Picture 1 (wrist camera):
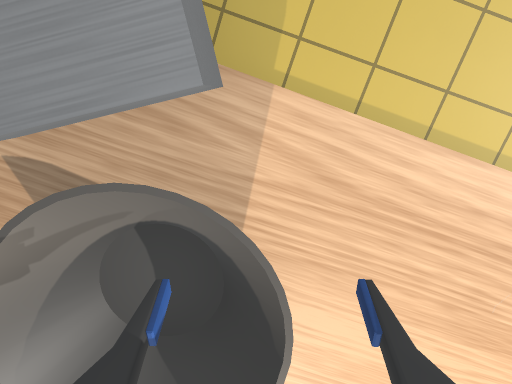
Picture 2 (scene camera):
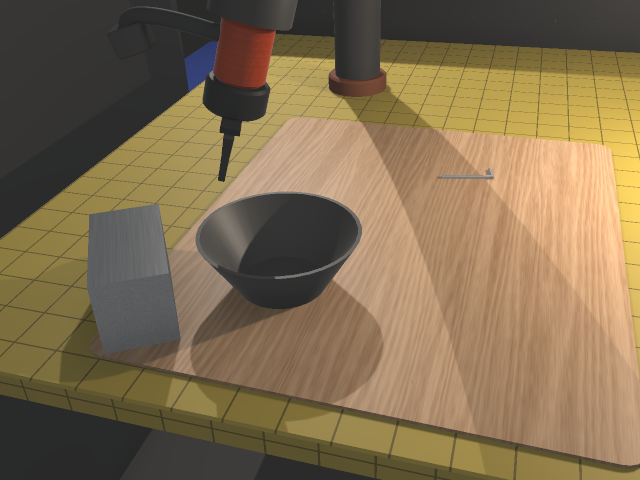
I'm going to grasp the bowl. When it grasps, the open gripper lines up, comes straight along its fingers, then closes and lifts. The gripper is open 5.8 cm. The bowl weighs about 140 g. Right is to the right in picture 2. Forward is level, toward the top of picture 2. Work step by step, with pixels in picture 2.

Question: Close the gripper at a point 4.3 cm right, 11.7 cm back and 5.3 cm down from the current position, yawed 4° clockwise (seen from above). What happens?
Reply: Open fingertips: [263, 308] and [270, 265]
Their height above the table: 4.0 cm
Way in: clear.
The fingers overlap it by 1.6 cm from their tips.
Width at the pads: 1.2 cm
Once gripped, the pads press on it about 20° from head-on.
Weight: about 140 g
Center of mass: [281, 260]
That's more twist than the pads can resist.
Answer: It swings in the fingers, since they grip too far from its center of mass.
